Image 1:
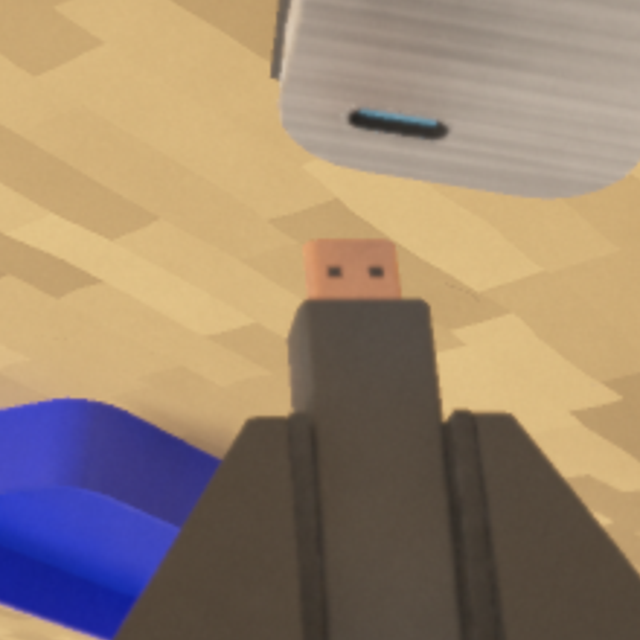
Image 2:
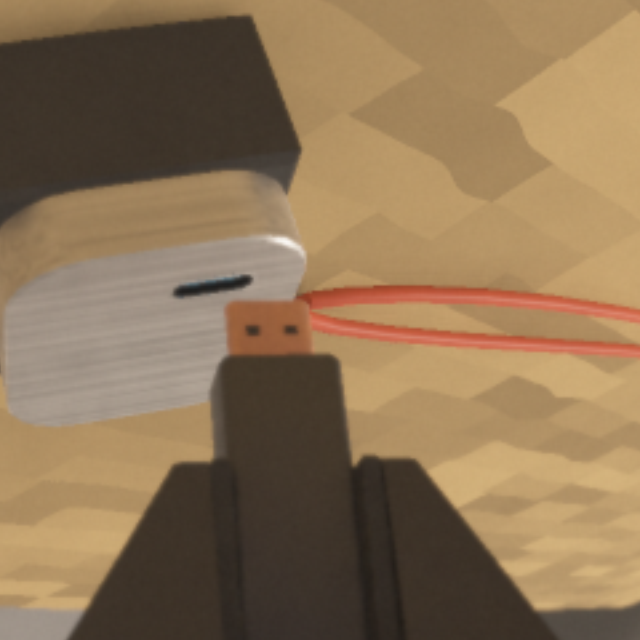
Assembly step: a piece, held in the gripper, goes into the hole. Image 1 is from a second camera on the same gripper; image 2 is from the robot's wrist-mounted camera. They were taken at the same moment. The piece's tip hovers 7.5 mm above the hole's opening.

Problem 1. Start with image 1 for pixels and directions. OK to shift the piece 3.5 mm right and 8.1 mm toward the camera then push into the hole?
Not yet. Swing the piece's back end 10° left, pivoting on its tip. Then make that move, and slide it straight in.
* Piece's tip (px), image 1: (349, 244)
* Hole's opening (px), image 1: (398, 124)
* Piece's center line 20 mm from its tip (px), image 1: (370, 462)
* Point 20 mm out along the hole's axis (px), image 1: (384, 339)
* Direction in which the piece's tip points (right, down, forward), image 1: [0.00, -0.88, 0.48]
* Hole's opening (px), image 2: (213, 286)
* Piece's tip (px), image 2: (266, 305)
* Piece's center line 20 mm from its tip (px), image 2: (285, 504)
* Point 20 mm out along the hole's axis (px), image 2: (261, 462)
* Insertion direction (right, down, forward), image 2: [-0.17, -0.86, 0.48]
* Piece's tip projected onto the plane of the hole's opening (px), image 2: (246, 239)
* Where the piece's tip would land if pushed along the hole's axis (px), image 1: (354, 172)
